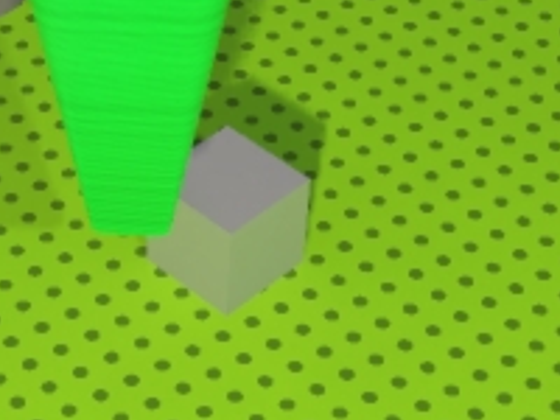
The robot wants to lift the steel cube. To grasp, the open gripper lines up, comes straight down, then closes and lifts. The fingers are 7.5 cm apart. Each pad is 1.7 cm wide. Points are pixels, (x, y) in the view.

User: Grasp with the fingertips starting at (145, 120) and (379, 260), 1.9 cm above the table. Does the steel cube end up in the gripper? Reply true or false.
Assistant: true
